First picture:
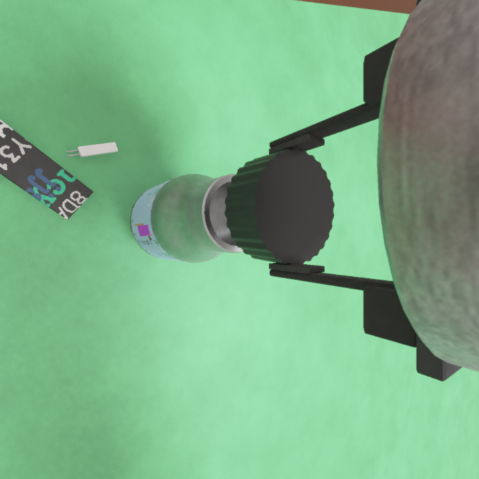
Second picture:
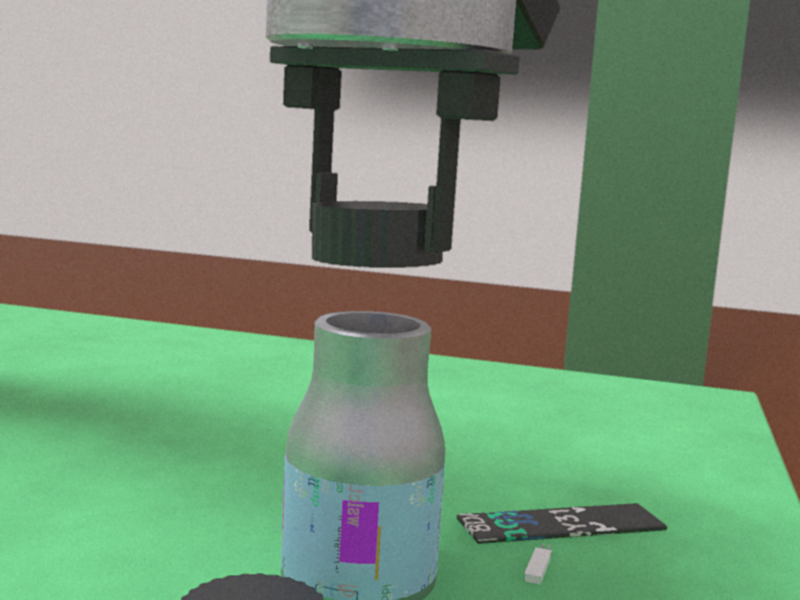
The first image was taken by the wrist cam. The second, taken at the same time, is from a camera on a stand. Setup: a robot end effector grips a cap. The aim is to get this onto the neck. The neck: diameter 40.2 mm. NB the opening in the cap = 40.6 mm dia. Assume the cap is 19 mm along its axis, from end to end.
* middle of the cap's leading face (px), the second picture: (377, 259)
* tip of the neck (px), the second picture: (373, 322)
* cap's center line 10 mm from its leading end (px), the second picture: (377, 230)
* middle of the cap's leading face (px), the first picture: (267, 209)
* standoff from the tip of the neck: 22.2 mm
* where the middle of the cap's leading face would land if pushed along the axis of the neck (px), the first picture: (237, 213)
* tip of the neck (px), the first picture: (237, 213)
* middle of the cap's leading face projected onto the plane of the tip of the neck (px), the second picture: (373, 322)
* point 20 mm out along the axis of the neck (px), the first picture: (263, 210)
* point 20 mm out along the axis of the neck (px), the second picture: (376, 265)
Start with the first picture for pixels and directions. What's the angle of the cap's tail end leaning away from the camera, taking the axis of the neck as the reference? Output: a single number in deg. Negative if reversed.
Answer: -1
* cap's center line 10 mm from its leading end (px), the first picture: (283, 208)
